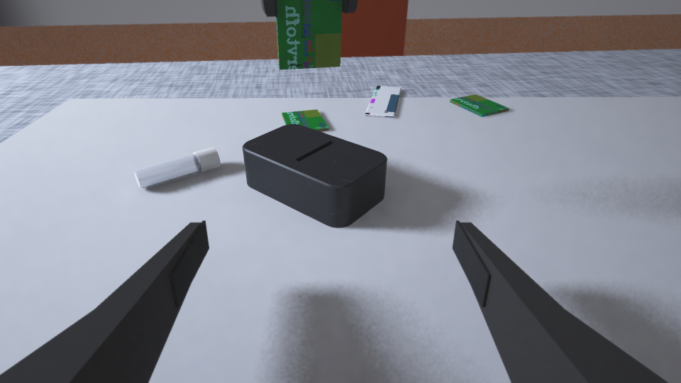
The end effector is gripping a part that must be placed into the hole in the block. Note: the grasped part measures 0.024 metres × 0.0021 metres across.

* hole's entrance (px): (315, 150)
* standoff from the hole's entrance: 0.0376 m
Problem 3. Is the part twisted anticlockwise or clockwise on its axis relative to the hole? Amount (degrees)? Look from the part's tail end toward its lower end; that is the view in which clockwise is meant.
38° clockwise
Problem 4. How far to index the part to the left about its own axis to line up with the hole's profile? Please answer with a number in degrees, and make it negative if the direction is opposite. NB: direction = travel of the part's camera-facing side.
-38
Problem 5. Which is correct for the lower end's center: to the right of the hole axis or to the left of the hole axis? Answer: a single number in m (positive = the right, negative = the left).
-0.0015
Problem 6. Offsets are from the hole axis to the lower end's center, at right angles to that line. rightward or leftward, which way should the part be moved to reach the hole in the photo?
rightward
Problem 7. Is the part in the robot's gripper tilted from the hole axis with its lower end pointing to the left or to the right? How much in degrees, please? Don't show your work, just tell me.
1° left
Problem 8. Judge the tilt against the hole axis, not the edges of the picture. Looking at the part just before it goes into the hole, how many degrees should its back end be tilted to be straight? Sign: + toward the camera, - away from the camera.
-3°
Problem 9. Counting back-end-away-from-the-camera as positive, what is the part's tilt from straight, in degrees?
-3 degrees
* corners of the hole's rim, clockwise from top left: (294, 159), (330, 140), (335, 142), (299, 161)
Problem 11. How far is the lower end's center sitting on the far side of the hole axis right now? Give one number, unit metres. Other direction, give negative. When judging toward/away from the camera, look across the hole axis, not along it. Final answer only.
-0.0028
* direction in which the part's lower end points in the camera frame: [-0.02, 0.82, 0.57]
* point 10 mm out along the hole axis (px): (315, 129)
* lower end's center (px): (309, 67)
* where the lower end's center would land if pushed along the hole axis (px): (312, 153)
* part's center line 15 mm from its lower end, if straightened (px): (308, 26)
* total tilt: 3°
